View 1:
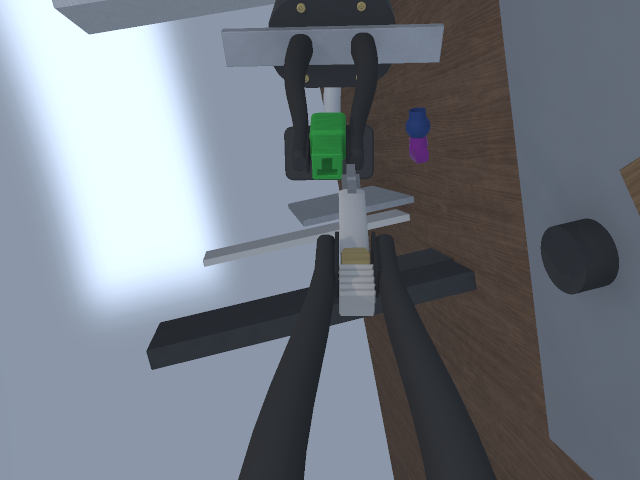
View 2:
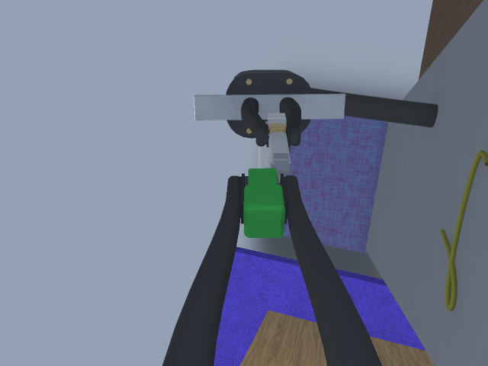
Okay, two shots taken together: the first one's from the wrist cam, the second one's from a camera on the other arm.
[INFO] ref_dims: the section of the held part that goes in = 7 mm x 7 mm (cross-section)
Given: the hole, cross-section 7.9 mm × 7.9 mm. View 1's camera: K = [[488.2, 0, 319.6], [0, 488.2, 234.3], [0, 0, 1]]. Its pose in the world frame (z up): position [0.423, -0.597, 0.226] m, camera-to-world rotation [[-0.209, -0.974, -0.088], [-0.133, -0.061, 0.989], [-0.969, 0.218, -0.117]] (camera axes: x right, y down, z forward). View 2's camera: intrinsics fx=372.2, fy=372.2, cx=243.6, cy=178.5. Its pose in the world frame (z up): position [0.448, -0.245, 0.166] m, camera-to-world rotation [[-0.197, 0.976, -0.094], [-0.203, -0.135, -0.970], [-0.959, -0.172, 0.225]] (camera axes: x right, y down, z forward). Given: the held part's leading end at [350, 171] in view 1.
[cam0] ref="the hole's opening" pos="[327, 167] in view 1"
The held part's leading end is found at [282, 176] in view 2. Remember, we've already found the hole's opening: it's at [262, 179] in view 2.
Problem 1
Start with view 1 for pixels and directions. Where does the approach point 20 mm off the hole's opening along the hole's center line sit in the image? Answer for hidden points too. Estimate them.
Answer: [326, 198]

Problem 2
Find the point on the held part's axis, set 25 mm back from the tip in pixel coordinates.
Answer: [352, 212]

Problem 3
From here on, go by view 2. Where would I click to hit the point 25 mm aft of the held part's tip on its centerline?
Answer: [279, 151]

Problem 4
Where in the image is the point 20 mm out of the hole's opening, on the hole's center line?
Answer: [261, 158]

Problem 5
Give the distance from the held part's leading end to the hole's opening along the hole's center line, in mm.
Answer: 3.0 mm

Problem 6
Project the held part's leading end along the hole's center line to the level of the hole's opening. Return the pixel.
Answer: [282, 180]

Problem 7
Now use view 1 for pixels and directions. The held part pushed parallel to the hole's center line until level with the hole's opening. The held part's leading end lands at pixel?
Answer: [350, 166]

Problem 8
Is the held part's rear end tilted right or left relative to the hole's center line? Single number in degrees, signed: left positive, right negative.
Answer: -1

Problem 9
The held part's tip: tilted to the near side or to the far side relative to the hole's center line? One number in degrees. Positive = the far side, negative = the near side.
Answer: 0

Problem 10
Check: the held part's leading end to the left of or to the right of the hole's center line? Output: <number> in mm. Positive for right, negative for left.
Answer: 9.1

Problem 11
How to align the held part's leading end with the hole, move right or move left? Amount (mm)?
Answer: left, 9.1 mm

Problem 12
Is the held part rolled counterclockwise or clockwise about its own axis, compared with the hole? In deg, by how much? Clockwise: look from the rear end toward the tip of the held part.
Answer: 0 degrees
